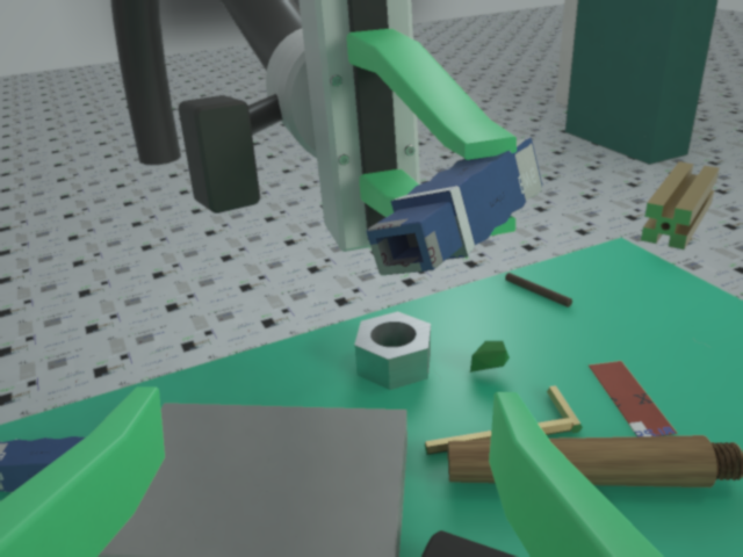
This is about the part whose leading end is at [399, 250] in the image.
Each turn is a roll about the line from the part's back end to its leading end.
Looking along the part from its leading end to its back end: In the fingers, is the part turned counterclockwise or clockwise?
counterclockwise
